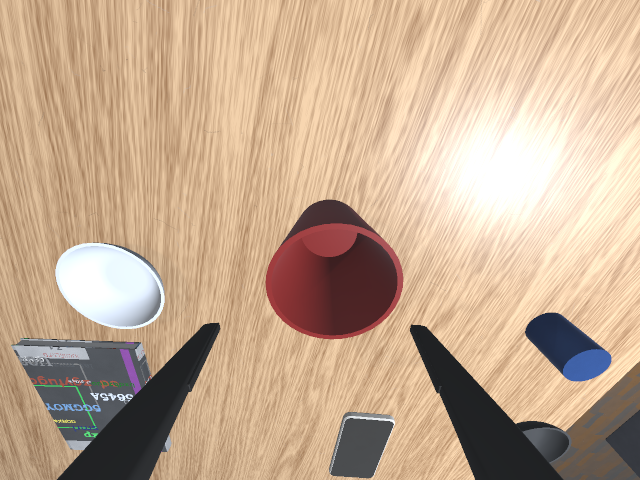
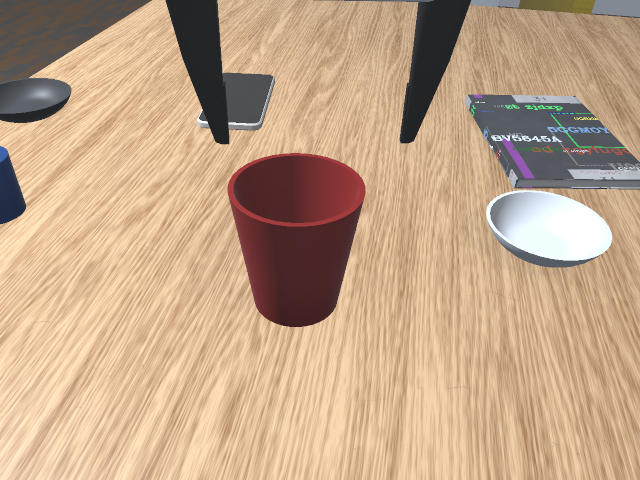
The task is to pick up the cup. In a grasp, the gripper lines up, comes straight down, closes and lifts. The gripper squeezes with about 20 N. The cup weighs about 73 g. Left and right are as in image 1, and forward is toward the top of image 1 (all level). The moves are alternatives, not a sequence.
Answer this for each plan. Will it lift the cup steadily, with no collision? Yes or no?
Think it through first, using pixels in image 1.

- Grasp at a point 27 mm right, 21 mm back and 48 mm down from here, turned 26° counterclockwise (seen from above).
Open fingertips: (292, 325) and (420, 276)
Their height above the table: 70 mm
Way in: clear.
The fingers overlap it by 22 mm from their tips.
They meet a corner or a slope.
That's too steep for friction to hold.
Answer: No

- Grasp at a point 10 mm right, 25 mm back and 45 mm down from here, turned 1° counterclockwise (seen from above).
Open fingertips: (260, 309) and (400, 308)
Their height above the table: 74 mm
Way in: clear.
The fingers overlap it by 19 mm from their tips.
They meet a corner or a slope.
That's too steep for friction to hold.
Answer: No
